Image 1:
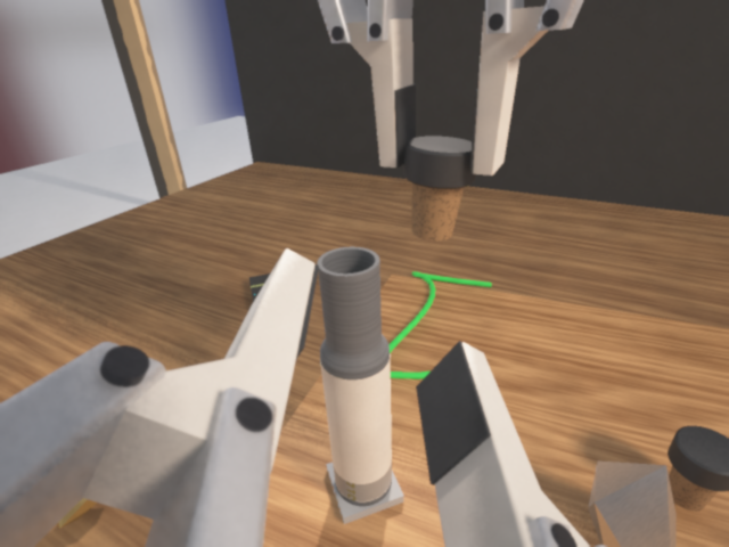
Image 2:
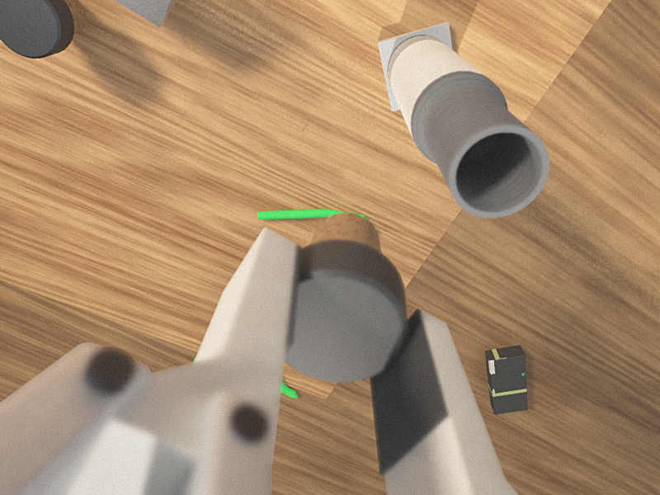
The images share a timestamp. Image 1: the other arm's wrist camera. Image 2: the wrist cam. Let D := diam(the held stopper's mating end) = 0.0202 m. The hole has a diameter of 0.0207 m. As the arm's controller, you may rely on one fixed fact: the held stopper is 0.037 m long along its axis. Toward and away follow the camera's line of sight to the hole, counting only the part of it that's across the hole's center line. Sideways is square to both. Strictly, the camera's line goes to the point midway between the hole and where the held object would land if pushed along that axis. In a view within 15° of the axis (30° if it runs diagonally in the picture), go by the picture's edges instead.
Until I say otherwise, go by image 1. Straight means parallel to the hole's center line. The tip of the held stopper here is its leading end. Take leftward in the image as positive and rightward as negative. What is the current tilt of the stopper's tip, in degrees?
4°

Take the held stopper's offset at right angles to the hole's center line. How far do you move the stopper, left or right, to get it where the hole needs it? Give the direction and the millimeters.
33.9 mm left

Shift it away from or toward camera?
Toward

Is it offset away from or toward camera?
Away
